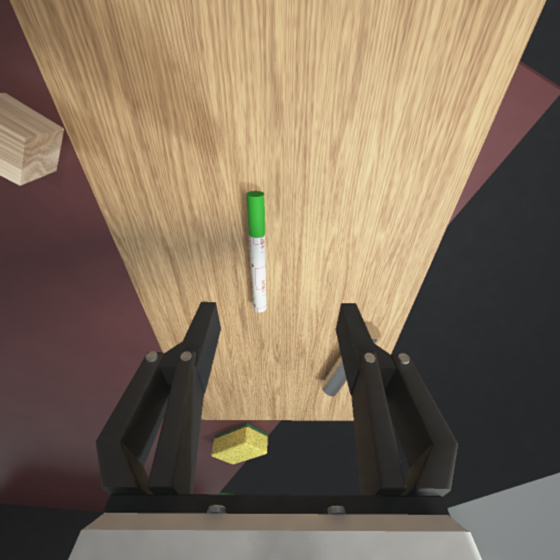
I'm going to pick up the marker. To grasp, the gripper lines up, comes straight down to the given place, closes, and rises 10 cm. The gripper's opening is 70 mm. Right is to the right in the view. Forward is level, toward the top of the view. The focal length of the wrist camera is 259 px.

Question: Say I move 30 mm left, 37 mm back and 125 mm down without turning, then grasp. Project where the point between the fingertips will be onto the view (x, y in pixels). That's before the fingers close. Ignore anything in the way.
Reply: (251, 255)

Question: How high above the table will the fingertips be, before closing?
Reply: 6 mm

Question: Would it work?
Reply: Yes

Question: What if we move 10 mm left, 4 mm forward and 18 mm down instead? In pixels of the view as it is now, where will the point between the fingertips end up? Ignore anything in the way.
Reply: (263, 291)

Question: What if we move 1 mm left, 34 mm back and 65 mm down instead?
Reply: (277, 290)

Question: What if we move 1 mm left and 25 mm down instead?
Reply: (277, 289)

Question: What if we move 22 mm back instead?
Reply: (278, 341)
